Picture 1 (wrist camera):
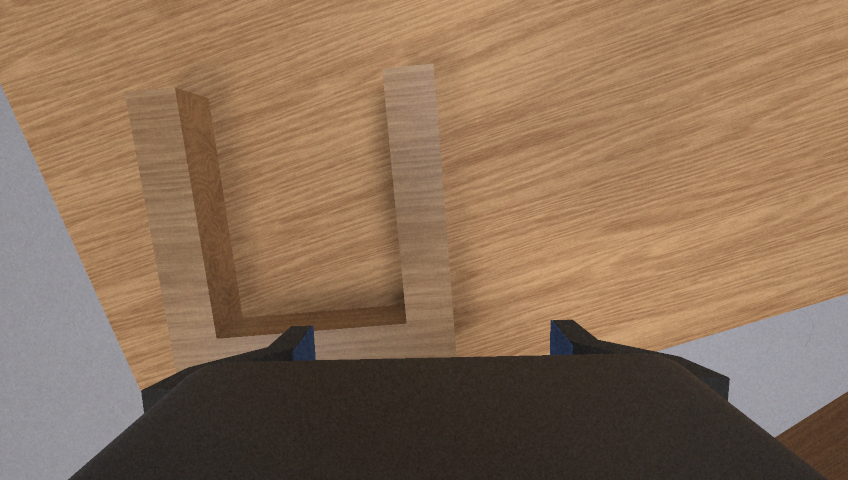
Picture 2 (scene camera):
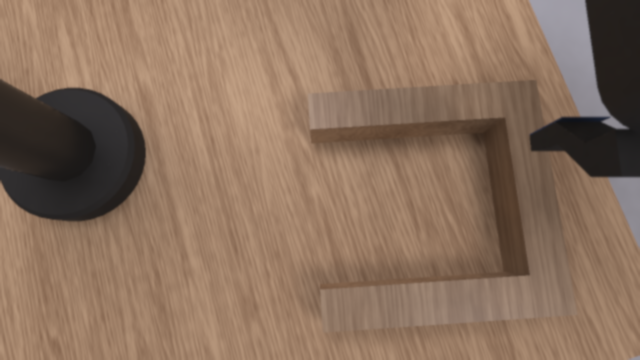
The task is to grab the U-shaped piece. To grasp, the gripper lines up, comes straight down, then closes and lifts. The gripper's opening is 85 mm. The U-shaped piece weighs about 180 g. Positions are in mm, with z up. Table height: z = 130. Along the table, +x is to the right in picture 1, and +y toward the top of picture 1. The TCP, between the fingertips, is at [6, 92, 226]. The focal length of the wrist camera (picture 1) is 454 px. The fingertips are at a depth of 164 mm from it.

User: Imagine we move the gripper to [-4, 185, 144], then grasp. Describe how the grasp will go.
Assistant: It's held firmly, and lifts cleanly.

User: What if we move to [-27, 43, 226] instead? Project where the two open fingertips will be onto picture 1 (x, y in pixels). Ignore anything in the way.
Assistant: [232, 472] and [455, 467]

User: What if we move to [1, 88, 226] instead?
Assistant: [301, 361] and [535, 356]

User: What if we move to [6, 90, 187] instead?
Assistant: [336, 320] and [526, 316]

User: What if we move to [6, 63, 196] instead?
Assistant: [334, 386] and [529, 382]

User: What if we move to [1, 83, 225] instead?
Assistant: [301, 372] and [533, 367]

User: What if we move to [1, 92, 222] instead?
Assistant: [304, 346] and [533, 341]

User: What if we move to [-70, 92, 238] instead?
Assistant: [81, 364] and [332, 358]

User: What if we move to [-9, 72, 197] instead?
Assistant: [298, 367] and [495, 362]
